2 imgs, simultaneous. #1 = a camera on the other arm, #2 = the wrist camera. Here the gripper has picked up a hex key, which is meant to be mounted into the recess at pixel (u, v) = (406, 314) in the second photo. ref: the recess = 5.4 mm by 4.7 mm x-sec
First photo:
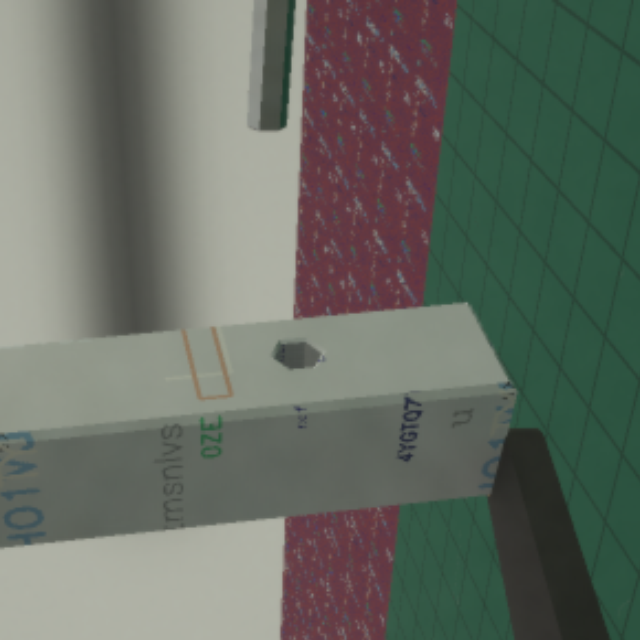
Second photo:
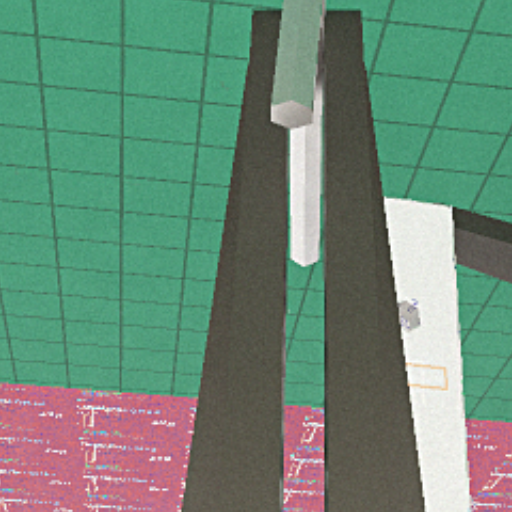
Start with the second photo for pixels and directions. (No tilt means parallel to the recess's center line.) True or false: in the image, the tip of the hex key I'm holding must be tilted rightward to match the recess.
False
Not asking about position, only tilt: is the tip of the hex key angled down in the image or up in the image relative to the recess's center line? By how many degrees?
down, 4 degrees
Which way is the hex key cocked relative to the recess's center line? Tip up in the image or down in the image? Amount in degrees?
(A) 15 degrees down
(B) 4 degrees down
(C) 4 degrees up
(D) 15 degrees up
B
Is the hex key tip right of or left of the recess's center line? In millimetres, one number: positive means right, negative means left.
-21
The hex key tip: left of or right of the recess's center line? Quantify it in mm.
left, 21 mm
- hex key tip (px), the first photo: x=266, y=128
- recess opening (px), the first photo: x=298, y=353
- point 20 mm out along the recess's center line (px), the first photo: x=309, y=190
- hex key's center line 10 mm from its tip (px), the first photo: x=272, y=34
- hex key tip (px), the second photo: x=305, y=254
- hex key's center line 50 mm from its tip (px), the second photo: x=306, y=20
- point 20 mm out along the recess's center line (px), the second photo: x=450, y=259
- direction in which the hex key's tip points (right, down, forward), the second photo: [-0.02, 0.62, 0.78]
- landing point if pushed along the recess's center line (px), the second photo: x=279, y=298
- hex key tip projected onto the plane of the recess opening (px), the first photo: x=261, y=249
